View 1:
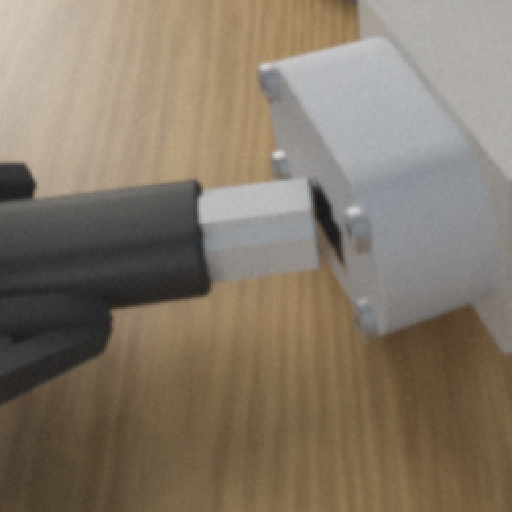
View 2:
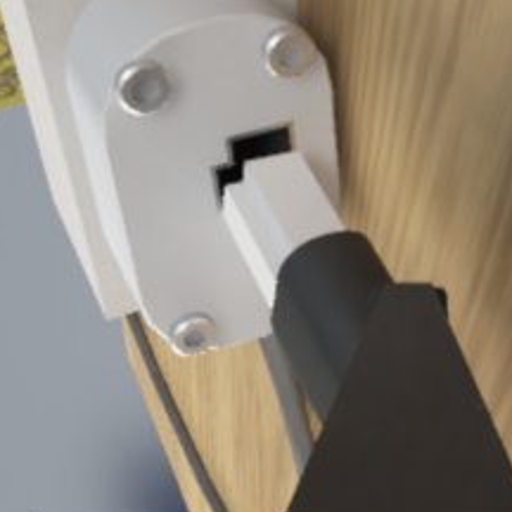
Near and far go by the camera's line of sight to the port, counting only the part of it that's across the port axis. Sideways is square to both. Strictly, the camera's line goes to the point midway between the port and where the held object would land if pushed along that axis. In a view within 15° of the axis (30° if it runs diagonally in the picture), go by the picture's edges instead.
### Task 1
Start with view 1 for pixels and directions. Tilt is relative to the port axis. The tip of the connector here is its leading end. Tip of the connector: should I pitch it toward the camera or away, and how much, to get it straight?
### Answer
Away, 11.2°

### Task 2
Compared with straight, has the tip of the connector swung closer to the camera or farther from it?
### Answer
closer

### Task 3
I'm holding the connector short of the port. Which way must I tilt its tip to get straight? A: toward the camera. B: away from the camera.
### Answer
B

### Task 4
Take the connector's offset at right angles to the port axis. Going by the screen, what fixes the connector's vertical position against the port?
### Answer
Bring it lower

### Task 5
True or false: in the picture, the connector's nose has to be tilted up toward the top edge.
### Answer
True

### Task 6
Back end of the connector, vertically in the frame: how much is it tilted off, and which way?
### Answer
9.8°, up

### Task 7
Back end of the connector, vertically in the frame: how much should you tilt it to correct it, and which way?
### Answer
9.8°, down
